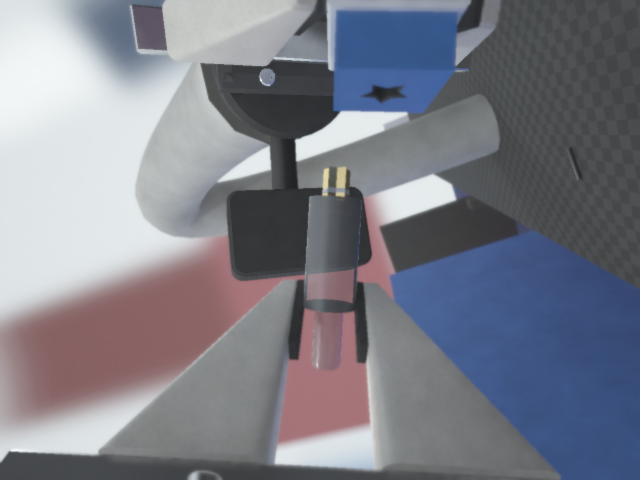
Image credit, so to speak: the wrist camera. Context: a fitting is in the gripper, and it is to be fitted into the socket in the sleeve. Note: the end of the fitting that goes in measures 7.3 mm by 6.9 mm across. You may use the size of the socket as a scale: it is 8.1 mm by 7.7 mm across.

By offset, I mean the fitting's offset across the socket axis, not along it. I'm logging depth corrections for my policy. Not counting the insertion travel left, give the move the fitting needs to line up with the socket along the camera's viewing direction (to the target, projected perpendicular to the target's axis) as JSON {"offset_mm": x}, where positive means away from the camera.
{"offset_mm": -26}
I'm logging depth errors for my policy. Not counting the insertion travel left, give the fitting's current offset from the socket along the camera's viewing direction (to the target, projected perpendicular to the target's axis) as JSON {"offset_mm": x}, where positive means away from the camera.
{"offset_mm": 26}
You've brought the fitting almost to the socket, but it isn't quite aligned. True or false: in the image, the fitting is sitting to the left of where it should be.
True
